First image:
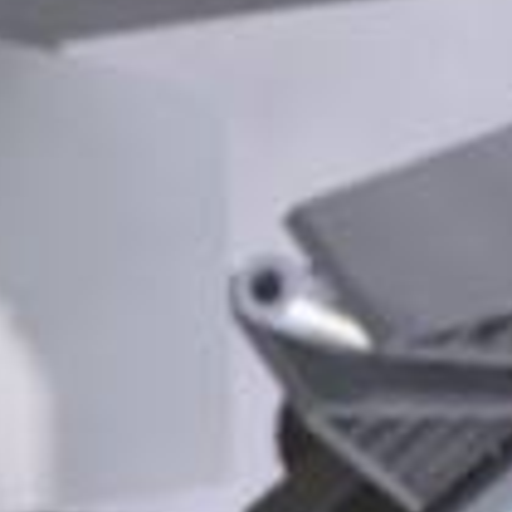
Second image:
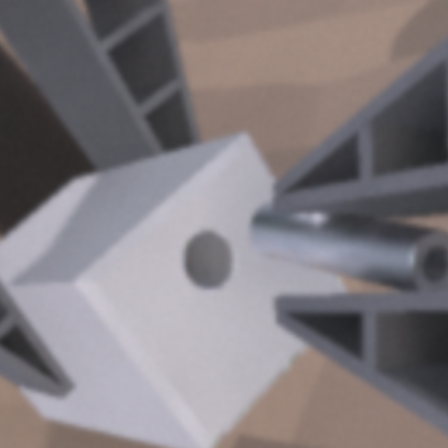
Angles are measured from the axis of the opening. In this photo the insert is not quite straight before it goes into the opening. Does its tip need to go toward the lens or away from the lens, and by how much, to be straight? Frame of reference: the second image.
Toward the lens, 2.0°
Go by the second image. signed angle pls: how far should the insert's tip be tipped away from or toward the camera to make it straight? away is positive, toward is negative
-2.0°
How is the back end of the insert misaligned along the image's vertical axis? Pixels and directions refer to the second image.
Tilted down
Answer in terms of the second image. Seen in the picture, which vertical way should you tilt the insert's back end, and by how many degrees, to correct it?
Up, 10.5°
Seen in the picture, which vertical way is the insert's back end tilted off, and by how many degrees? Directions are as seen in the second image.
Down, 10.5°
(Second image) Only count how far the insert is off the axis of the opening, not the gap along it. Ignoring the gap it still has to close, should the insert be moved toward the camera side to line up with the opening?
No
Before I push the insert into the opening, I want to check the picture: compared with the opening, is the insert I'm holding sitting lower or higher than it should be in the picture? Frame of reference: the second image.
higher
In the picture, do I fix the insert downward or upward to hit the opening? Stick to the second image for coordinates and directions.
Fix it downward in the picture.
